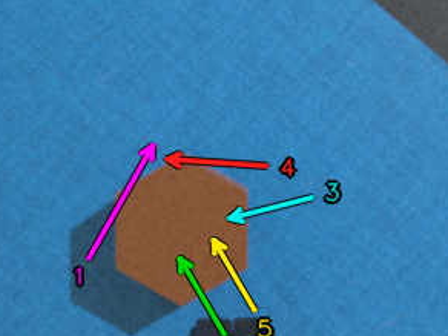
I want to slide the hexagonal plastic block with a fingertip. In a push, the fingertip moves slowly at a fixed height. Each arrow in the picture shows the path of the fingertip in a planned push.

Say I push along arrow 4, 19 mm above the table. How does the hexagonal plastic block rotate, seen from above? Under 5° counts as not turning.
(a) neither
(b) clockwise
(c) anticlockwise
c
